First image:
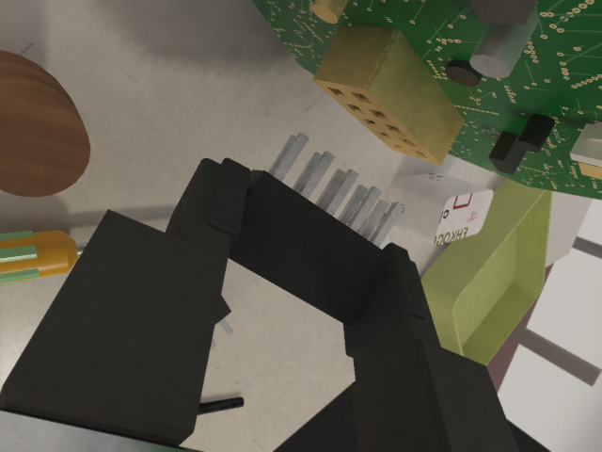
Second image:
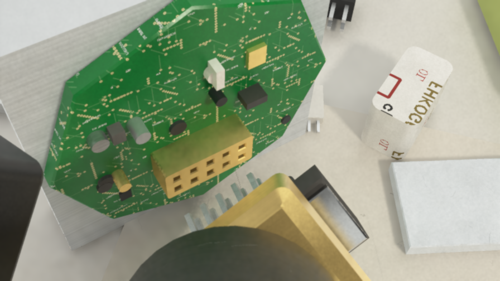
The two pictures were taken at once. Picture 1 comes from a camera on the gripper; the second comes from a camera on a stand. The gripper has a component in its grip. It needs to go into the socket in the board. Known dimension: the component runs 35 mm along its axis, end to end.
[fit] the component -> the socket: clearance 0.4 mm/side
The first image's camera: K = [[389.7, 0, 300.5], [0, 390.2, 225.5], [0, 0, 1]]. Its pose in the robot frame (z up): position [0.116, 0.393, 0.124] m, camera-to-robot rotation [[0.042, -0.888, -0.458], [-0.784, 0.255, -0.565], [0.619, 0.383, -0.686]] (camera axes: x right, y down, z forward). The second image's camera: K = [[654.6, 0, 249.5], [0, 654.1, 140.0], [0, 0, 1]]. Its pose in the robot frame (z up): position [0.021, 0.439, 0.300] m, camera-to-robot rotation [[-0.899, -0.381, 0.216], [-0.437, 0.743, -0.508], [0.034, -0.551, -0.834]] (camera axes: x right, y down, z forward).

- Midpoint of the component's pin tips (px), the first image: (347,171)
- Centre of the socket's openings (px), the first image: (382,126)
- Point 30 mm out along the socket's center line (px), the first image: (329,225)
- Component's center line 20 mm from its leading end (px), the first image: (307,235)
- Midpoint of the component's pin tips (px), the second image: (222,197)
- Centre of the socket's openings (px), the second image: (210,167)
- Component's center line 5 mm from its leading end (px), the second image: (227,207)
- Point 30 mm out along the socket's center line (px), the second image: (246,221)
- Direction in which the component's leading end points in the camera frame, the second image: [-0.40, -0.77, 0.50]
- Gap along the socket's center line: 15 mm
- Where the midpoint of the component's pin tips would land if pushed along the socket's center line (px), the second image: (205,171)
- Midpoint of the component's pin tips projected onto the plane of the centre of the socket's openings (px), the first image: (374,120)
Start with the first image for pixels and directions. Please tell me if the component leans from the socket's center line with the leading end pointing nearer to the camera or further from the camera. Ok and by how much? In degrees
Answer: 6° further
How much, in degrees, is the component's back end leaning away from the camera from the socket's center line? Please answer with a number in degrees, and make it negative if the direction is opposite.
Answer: -6
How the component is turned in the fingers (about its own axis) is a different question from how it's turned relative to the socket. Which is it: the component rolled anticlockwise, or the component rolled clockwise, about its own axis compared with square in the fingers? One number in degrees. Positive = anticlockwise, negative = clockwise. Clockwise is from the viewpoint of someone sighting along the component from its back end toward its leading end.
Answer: +2
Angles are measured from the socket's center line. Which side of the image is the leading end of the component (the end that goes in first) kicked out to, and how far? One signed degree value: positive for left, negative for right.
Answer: -4°
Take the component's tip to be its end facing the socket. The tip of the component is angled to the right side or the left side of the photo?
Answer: It is angled to the right side.
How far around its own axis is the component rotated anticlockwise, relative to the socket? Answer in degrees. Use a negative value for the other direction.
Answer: +28
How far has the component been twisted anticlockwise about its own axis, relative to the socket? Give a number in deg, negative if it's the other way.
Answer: +28
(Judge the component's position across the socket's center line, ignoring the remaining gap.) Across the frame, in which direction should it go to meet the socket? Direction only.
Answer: right
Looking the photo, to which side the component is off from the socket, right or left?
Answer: Left
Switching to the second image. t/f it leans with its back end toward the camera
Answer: true
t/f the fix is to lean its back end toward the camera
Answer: false
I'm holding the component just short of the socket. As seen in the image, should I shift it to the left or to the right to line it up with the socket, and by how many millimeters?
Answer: To the right, 3 mm
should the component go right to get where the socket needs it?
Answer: yes
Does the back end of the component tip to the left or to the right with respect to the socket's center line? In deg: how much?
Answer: 7° left
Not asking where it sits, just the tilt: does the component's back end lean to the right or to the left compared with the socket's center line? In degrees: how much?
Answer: 7° left
